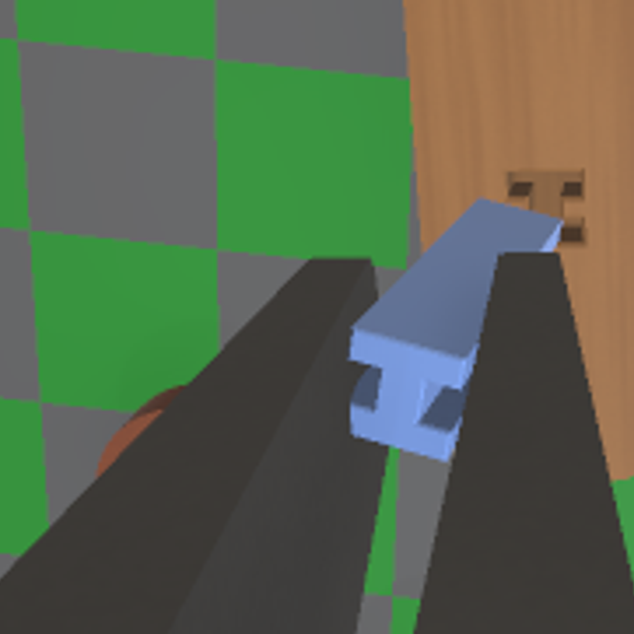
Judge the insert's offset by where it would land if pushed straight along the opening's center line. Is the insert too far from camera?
No
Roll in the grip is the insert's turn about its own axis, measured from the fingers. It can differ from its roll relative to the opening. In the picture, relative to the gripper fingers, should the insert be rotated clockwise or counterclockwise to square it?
It should be rotated counterclockwise.
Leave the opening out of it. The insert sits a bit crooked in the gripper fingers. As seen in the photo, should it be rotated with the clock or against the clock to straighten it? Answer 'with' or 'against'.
against
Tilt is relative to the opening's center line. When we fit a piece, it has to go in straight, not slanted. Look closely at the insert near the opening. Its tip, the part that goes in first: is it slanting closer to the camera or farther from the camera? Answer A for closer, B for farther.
A
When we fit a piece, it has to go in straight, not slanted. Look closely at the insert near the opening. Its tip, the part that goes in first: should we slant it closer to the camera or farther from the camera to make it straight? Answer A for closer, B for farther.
B
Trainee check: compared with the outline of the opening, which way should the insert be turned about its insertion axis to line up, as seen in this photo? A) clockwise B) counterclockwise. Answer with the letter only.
B
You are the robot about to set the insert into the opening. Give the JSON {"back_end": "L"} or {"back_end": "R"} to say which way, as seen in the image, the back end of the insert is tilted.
{"back_end": "L"}
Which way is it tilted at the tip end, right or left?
right
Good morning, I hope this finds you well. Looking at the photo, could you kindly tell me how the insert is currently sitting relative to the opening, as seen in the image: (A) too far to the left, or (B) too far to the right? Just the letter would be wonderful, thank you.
A
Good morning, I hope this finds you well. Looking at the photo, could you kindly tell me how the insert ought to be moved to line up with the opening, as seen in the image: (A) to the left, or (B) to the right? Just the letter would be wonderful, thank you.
B
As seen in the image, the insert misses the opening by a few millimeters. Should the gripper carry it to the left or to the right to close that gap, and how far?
To the right, 1.7 mm
